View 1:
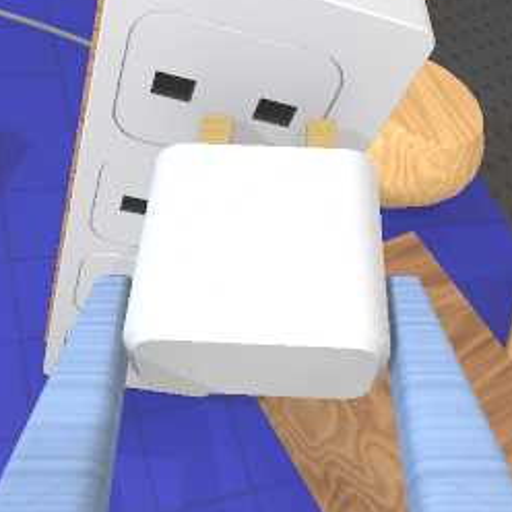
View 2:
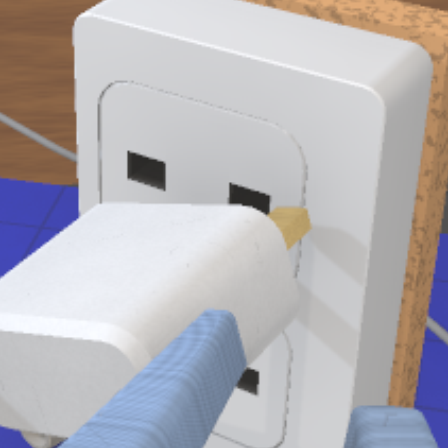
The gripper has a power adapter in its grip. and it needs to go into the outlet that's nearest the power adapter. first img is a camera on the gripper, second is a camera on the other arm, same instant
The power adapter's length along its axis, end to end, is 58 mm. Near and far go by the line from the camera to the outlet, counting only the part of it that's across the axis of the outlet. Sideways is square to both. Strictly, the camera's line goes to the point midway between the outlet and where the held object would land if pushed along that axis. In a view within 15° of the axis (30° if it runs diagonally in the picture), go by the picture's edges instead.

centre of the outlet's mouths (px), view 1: (224, 100)
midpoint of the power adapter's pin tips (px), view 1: (269, 122)
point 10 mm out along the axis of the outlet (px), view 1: (223, 133)
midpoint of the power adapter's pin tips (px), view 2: (244, 214)
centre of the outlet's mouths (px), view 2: (196, 186)
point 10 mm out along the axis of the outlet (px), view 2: (168, 210)
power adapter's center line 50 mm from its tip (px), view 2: (78, 359)
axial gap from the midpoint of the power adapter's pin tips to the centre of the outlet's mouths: 0.8 mm
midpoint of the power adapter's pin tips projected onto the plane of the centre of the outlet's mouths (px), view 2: (246, 212)
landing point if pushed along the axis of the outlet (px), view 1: (269, 119)

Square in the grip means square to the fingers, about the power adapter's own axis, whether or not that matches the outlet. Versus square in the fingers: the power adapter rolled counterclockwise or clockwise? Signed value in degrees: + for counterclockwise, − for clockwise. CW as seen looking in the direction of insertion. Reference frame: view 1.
0

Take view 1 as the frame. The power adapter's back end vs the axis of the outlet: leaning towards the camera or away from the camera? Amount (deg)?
away, 1°

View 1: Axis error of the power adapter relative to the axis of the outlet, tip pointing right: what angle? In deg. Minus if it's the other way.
3

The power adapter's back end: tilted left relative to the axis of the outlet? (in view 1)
yes

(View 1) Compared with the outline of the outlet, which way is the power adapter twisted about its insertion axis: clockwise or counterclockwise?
It's twisted counterclockwise.

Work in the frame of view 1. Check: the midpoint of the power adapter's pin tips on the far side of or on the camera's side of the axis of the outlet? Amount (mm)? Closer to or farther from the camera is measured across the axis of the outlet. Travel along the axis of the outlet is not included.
far side, 5.1 mm

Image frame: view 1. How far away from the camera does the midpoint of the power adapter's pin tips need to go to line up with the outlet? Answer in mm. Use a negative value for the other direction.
-5.1

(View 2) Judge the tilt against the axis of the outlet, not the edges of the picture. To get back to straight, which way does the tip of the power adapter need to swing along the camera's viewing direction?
Away from the camera

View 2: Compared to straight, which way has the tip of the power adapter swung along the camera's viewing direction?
Toward the camera
